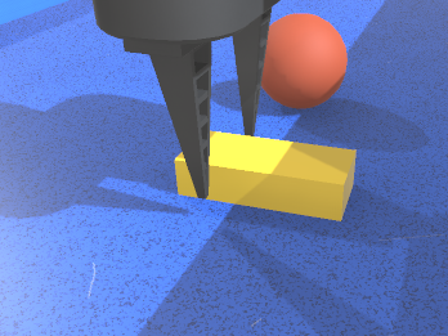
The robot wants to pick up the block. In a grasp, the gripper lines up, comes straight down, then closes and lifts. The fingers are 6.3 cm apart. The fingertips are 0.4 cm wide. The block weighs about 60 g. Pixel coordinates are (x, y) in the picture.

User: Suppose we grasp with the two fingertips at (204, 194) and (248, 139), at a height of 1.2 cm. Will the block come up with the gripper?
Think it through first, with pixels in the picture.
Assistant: Way in: clear.
The fingers overlap it by 0.9 cm from their tips.
Width at the pads: 3.6 cm
Once gripped, the pads press on it head-on.
Weight: about 60 g
Center of mass: (267, 172), 2.2 cm horizontally from the middle of where it's gripped
The pads can hold that.
Answer: Yes
